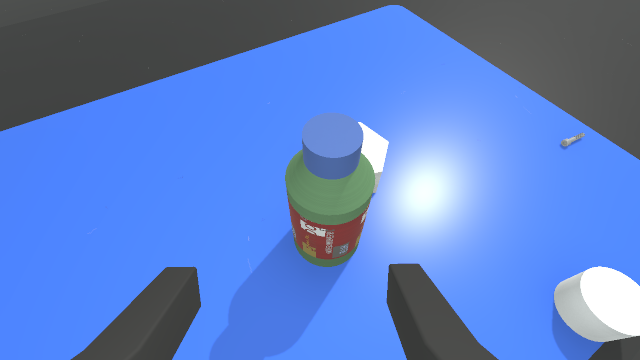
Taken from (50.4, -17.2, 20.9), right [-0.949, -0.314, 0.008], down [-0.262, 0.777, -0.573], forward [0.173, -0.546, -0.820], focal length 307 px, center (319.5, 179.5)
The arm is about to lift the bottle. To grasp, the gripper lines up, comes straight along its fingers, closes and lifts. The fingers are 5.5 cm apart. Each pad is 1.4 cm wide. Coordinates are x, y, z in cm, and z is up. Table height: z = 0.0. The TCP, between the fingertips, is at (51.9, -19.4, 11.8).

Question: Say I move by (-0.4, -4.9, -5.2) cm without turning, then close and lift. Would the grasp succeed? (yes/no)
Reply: no
